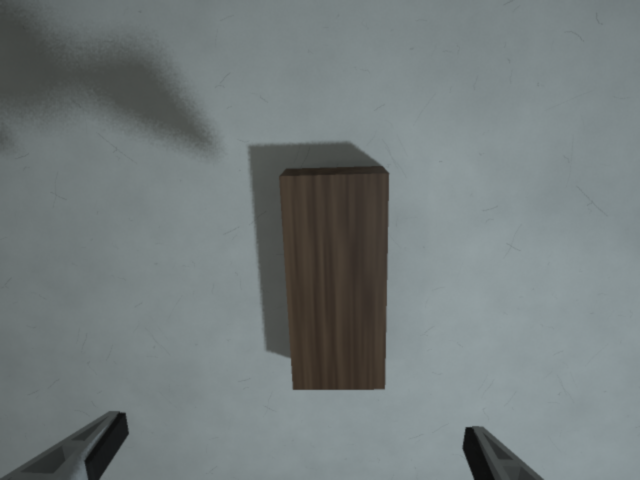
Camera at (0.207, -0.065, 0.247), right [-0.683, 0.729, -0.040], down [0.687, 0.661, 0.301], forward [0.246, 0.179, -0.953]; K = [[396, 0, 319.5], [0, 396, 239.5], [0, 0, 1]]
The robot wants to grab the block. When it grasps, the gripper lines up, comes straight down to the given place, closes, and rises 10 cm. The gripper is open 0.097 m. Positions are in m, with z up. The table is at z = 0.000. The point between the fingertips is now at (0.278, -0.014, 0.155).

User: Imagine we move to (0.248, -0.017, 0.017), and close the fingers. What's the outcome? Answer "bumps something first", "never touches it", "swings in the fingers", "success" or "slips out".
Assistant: success

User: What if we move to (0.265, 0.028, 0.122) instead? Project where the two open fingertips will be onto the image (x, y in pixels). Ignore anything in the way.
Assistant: (279, 402) and (537, 412)

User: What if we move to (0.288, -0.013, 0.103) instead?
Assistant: (178, 346) and (408, 354)

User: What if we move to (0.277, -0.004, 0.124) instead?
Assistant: (193, 373) and (456, 383)
